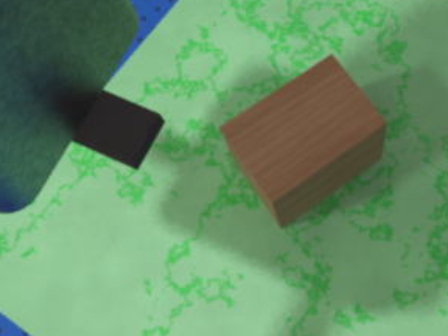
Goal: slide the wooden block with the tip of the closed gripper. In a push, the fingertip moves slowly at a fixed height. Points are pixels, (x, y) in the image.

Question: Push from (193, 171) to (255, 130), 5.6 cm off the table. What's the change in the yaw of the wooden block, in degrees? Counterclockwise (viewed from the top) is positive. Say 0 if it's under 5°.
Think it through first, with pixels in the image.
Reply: In the image, it goes mostly right.
The center of mass is at (305, 144). Projected to the push's height, it's at (303, 128).
The push's line passes above the center of mass.
Pushing right, above the center of mass, turns it clockwise.
Answer: -7
